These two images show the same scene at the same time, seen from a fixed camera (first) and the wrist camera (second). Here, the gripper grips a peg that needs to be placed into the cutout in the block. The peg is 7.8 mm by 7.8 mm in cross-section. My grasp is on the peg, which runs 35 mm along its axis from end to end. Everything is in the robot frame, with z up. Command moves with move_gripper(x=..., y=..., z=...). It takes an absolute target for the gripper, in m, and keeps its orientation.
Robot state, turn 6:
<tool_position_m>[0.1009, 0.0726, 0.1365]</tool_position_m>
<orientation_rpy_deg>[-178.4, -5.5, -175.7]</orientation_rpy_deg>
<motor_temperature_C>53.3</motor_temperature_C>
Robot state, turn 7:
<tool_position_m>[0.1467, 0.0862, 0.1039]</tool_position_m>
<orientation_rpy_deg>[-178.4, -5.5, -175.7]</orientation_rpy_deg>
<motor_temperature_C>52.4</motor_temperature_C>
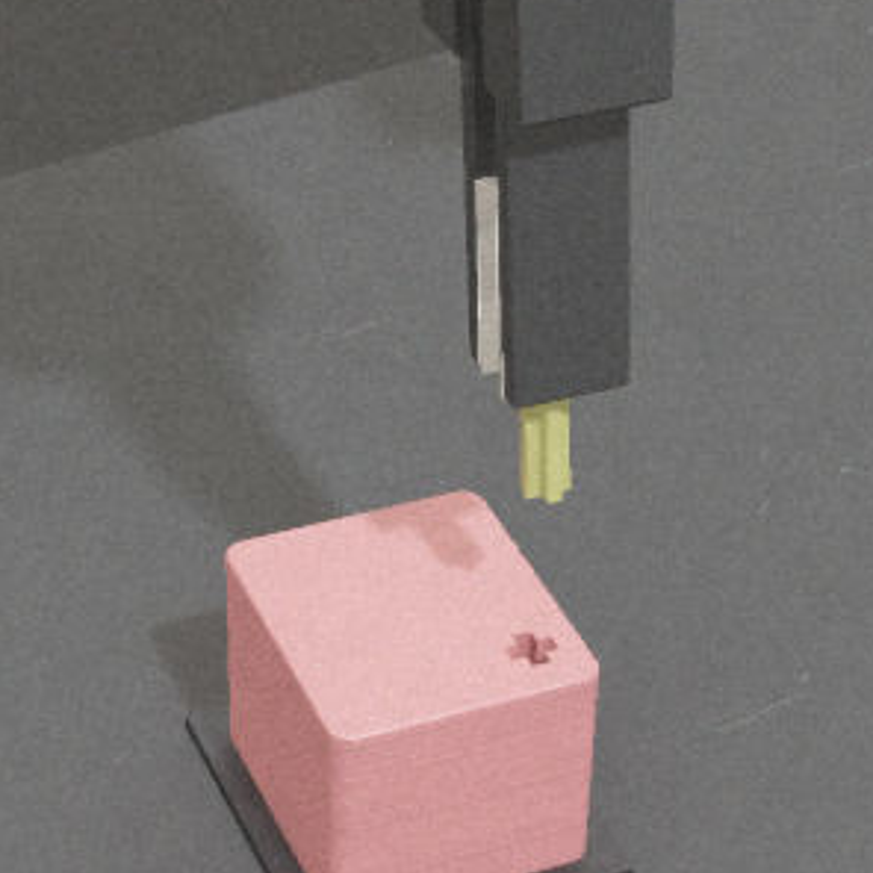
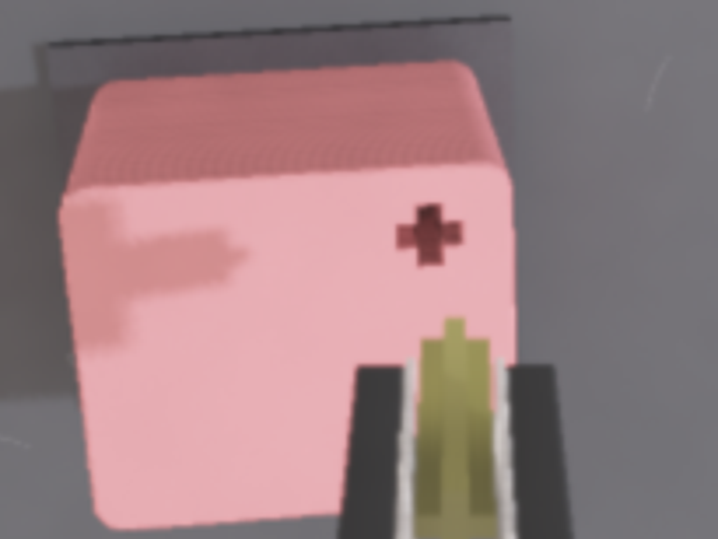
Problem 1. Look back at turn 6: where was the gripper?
[0.1009, 0.0726, 0.1365]
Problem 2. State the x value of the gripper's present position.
0.1467
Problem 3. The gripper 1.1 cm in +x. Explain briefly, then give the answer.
Now at [0.1467, 0.0862, 0.1039]
Move by [0.0110, 0.0000, 0.0000]
x: 0.1467 + 0.0110 = 0.1577
y: 0.0862 + 0.0000 = 0.0862
z: 0.1039 + 0.0000 = 0.1039
So: move_gripper(x=0.1577, y=0.0862, z=0.1039)
